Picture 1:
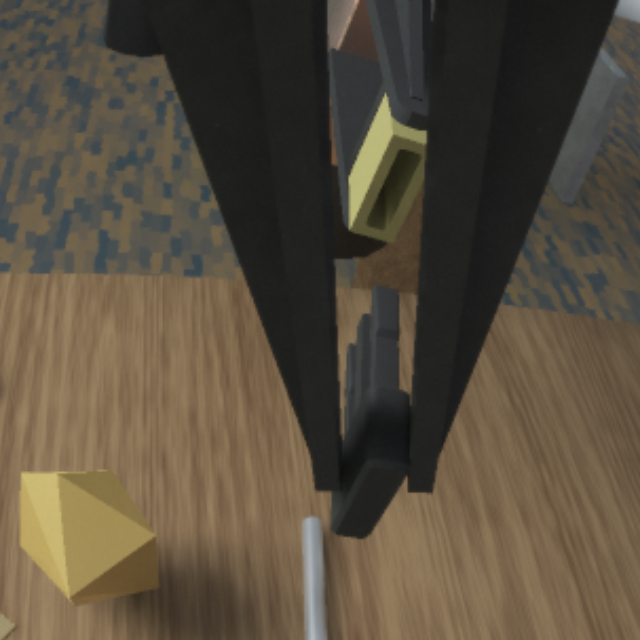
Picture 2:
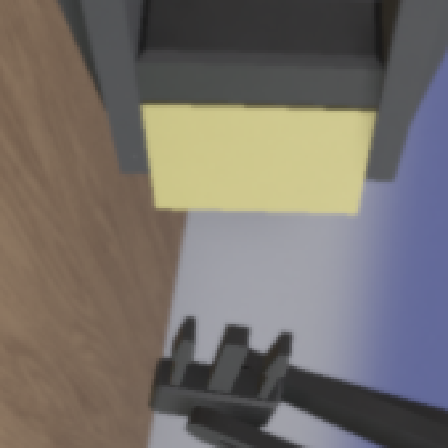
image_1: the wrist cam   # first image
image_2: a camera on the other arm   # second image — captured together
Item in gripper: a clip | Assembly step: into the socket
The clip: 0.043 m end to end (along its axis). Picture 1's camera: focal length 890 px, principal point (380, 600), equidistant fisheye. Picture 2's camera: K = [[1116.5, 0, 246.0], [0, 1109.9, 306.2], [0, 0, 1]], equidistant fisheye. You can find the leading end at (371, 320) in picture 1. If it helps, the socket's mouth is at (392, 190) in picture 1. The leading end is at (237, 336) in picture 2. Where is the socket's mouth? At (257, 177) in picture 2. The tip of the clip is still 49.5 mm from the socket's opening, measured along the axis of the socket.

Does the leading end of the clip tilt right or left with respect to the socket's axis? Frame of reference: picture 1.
Right

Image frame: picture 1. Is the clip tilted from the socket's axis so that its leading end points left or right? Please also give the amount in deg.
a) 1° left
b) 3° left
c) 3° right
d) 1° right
c

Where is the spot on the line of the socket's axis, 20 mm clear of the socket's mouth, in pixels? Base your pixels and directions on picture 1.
(396, 236)

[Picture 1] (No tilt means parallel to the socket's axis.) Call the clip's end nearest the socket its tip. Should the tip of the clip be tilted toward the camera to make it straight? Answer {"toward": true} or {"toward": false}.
{"toward": false}

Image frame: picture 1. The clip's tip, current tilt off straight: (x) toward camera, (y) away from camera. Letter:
x

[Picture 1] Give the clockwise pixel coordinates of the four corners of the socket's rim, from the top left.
(399, 147), (423, 155), (386, 231), (364, 225)

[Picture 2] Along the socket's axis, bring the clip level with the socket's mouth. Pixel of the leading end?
(236, 209)

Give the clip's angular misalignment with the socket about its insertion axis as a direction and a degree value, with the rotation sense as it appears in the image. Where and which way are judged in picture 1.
anticlockwise 4 deg

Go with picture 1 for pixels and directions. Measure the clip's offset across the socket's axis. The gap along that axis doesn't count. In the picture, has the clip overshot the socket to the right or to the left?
It has overshot to the left.

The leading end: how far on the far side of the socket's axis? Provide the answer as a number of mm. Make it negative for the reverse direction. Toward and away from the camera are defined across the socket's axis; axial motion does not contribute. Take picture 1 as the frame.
0.5

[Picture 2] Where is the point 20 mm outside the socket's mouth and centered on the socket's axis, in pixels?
(256, 238)

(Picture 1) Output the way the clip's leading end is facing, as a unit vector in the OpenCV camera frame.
[0.01, -0.92, 0.40]

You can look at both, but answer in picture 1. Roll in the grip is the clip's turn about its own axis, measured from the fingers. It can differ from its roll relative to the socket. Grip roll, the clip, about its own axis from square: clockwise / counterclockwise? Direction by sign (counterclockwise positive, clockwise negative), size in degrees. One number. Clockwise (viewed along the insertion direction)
-16

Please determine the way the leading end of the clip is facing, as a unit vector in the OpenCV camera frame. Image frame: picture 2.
[0.15, -0.38, -0.91]

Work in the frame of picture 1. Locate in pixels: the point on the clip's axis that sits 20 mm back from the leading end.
(370, 399)

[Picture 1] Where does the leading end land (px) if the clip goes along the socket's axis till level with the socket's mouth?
(367, 193)

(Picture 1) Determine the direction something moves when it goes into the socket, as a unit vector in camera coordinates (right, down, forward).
[-0.03, -0.85, 0.53]

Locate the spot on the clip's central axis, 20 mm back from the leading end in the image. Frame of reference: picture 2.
(223, 371)
